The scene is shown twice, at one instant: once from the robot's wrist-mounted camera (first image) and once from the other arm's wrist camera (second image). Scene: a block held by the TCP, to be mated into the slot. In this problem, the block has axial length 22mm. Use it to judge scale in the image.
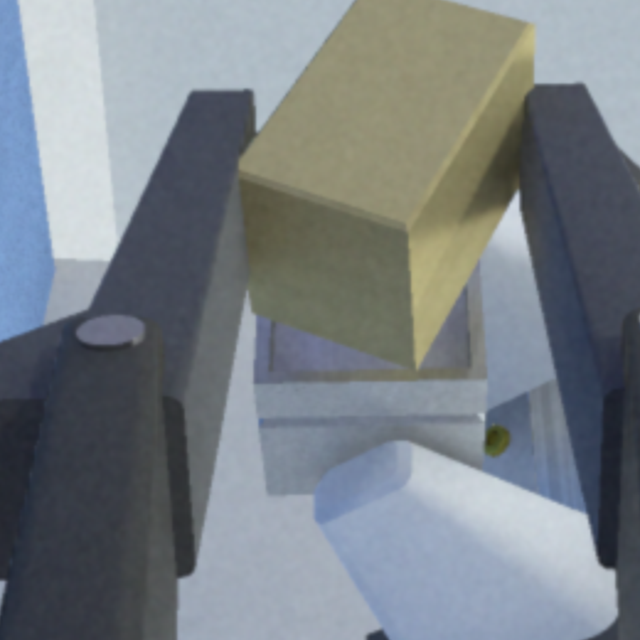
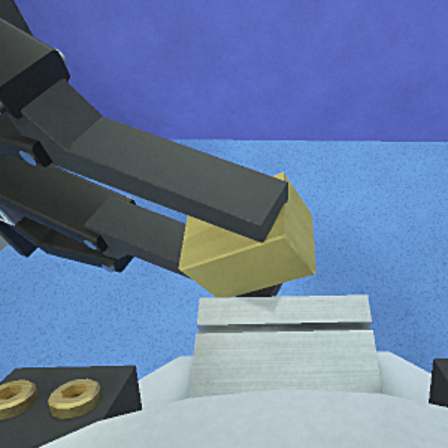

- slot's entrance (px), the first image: (369, 251)
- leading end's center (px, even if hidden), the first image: (396, 240)
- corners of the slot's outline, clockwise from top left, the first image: (278, 149), (458, 145), (471, 367), (268, 371)
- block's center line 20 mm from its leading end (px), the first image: (388, 103)
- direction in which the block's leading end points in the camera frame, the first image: [0.05, 0.67, 0.74]
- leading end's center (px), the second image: (248, 272)
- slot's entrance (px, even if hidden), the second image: (284, 320)
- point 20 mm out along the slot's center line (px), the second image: (283, 253)
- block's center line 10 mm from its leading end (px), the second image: (249, 241)
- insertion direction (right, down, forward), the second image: [0.02, 0.83, -0.56]
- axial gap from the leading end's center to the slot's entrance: 12.1 mm
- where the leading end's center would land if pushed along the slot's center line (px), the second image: (246, 315)
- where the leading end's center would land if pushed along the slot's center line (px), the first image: (397, 312)
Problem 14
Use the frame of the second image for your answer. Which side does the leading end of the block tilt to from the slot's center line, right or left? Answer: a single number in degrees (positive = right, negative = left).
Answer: 0
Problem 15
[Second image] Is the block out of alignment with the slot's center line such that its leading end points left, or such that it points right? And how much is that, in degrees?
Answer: 0°
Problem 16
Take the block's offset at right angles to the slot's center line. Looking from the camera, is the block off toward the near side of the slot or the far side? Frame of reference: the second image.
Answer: Near side
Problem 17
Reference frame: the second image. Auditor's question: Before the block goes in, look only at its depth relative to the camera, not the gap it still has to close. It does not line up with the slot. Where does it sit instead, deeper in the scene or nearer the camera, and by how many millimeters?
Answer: Nearer the camera, 2.7 mm
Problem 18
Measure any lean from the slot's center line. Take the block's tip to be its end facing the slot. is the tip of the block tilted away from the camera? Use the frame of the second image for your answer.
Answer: no
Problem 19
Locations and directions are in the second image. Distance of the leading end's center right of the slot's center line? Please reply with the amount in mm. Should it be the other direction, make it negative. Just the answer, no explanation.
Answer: -9.1
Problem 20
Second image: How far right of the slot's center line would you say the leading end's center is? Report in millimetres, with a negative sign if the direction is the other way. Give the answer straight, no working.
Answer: -9.1
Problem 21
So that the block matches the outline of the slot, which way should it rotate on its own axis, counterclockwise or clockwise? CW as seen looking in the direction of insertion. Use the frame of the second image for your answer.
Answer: counterclockwise
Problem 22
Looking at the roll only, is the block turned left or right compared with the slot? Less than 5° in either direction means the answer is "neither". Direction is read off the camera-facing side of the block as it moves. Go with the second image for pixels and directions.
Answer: left
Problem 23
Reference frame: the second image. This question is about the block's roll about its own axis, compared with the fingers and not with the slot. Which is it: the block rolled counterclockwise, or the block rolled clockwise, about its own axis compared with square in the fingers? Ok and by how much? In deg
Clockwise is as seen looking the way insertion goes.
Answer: clockwise, 26°
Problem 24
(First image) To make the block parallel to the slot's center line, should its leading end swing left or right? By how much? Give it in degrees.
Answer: left, 2°
